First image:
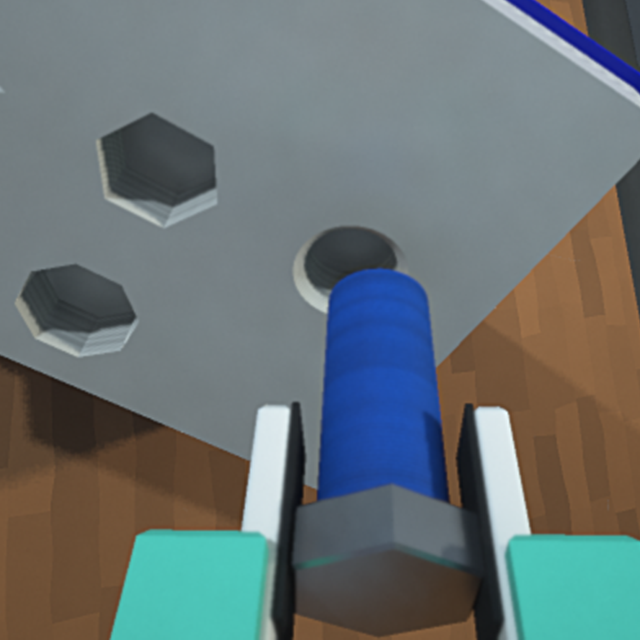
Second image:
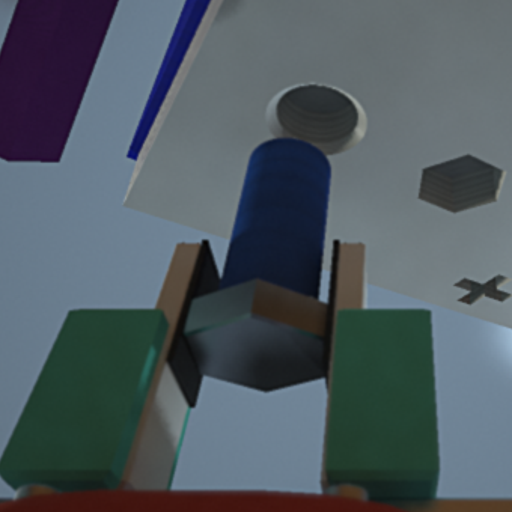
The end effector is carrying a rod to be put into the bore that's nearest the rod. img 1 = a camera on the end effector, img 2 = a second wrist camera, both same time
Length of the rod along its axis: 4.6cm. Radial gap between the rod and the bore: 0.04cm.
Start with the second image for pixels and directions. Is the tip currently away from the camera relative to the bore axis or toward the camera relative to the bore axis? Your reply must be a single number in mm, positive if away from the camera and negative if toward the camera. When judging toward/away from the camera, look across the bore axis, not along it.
3.4
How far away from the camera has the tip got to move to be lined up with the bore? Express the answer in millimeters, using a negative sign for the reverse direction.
-3.4
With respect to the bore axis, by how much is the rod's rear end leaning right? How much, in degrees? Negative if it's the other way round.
-1
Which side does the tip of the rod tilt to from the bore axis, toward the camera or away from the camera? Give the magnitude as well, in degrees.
Away, 7 degrees
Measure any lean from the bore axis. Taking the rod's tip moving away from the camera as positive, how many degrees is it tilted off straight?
7°
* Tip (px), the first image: (378, 304)
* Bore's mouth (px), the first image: (350, 273)
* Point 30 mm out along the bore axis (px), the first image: (347, 394)
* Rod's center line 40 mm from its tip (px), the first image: (384, 542)
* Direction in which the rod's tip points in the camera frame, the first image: [0.02, -0.57, 0.82]
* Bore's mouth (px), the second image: (316, 122)
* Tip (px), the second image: (290, 169)
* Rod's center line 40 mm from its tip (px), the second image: (264, 326)
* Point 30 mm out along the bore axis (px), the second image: (305, 232)
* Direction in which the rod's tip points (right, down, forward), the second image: [0.00, -0.75, 0.67]
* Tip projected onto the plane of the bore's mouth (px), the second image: (295, 129)
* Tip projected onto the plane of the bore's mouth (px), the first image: (376, 263)
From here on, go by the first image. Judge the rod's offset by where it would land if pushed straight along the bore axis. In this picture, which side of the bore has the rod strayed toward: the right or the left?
It has strayed toward the right.
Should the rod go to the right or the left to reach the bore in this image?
The left
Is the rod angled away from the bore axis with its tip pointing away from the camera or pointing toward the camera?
Toward
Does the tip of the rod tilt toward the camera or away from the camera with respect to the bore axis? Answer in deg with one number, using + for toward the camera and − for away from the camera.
7
